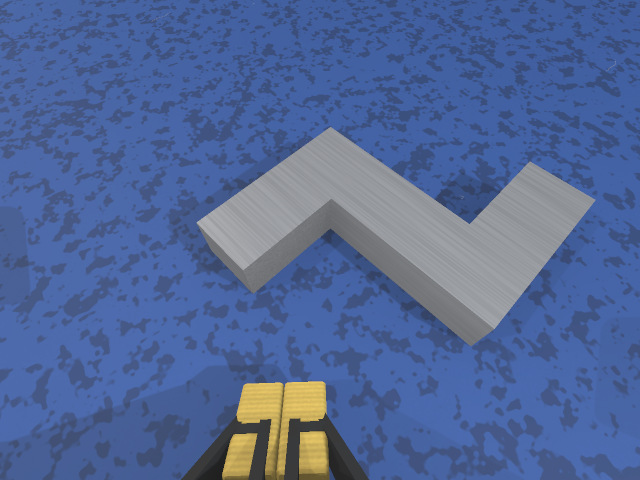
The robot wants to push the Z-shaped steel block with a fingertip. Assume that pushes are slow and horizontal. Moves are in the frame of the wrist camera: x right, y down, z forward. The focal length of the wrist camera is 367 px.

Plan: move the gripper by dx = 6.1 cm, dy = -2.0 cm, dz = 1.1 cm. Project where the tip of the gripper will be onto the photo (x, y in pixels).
(512, 302)

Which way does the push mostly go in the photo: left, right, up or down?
right

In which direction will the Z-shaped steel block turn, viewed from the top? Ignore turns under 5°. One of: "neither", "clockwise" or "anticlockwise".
anticlockwise
